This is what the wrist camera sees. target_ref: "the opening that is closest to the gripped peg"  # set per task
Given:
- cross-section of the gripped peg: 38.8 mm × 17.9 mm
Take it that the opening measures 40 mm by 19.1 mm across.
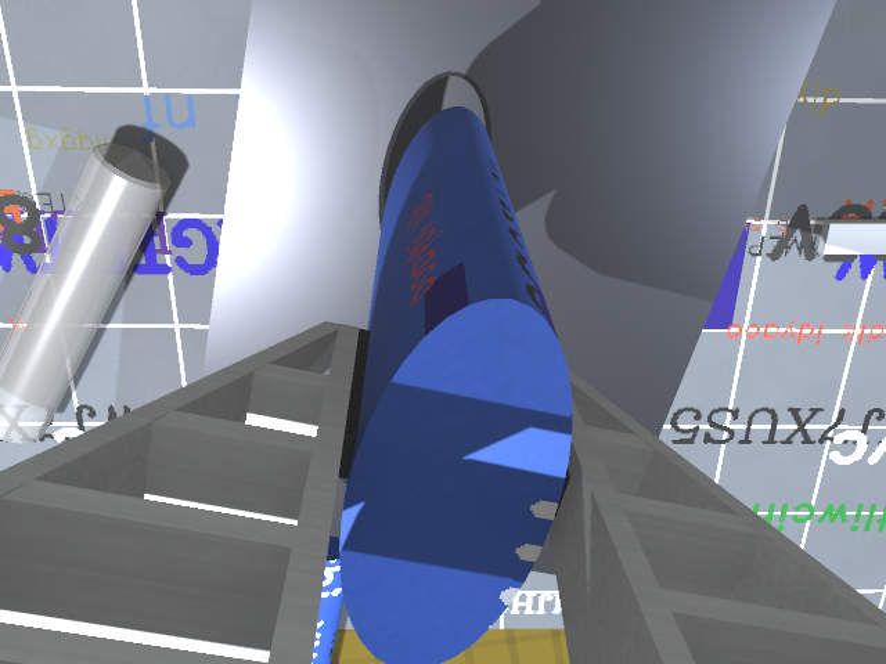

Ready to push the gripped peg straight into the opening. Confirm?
Yes. It's lined up and straight, so guide it straight in.
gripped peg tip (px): [435, 219]
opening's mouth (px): [434, 177]
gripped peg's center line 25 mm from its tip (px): [438, 272]
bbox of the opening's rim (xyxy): [383, 77, 486, 268]
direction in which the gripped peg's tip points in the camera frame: [-0.02, -0.43, 0.90]
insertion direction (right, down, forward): [-0.02, -0.43, 0.90]
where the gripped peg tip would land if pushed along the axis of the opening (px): [433, 177]
